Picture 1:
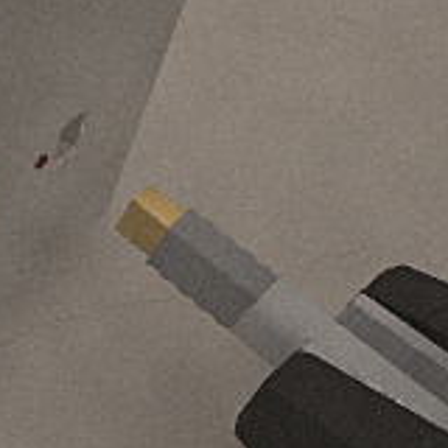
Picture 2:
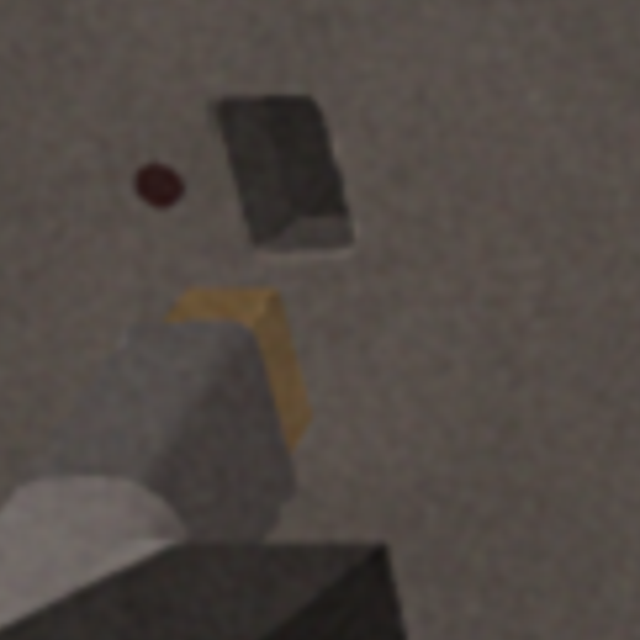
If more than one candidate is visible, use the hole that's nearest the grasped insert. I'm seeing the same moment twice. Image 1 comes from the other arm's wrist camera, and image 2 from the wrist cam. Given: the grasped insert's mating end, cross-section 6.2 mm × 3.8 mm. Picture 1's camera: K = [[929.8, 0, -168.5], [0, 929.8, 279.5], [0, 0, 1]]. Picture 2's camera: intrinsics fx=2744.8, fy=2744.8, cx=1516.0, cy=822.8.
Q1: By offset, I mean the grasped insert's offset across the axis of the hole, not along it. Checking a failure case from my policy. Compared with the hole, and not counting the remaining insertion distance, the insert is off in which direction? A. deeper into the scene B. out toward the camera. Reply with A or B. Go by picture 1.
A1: A
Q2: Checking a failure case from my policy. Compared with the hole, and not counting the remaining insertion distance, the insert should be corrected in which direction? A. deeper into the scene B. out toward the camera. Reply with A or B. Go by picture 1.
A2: B
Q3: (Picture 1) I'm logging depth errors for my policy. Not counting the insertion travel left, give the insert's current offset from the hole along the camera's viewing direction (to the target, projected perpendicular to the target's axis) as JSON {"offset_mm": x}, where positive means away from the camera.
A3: {"offset_mm": 4.0}
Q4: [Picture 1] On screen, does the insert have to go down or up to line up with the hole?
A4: Up
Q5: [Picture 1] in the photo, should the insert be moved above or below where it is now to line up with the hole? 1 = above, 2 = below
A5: 1
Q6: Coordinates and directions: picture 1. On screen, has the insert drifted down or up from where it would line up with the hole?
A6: Down
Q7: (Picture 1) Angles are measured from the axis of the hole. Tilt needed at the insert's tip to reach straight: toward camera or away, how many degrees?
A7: Away, 5°
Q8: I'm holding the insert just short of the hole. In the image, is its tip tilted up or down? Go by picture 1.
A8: Up
